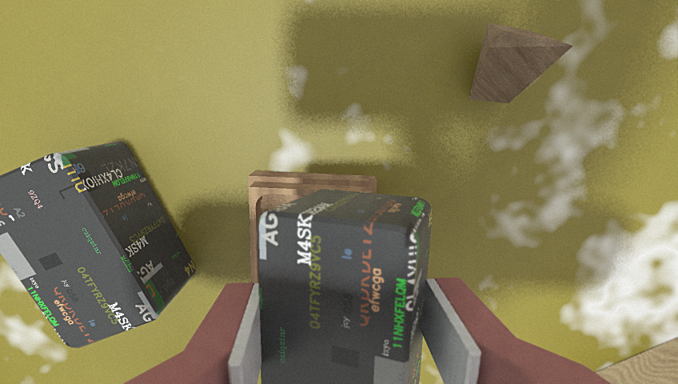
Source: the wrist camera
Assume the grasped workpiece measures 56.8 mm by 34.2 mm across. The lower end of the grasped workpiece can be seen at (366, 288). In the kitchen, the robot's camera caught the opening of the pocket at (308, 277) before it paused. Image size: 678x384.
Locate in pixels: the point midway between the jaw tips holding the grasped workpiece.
(345, 307)
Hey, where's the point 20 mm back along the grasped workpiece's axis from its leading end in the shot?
(343, 323)
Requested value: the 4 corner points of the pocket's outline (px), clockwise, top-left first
(255, 193), (365, 198), (355, 350), (258, 347)
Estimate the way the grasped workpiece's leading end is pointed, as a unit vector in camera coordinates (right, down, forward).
[0.33, -0.17, 0.93]
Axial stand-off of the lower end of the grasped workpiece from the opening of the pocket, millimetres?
17.8 mm
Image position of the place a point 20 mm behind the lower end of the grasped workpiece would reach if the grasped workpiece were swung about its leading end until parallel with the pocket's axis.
(371, 331)
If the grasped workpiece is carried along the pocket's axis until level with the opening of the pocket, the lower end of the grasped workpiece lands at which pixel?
(363, 260)
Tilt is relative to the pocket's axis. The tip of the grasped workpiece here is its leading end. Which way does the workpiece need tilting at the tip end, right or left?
Left
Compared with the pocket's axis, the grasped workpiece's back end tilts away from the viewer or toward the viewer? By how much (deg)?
3° toward
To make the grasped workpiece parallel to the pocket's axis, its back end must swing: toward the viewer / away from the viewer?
Away
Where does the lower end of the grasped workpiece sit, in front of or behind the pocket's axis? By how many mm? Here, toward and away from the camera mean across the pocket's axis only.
6.9 mm in front
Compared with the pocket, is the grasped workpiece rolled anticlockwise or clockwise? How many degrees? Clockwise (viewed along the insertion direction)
2° anticlockwise
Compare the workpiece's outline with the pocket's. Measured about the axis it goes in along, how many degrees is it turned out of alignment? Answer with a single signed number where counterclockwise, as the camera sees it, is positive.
+2 degrees
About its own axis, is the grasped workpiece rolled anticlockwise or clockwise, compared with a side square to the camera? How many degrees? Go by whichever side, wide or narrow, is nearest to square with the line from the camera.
28° anticlockwise
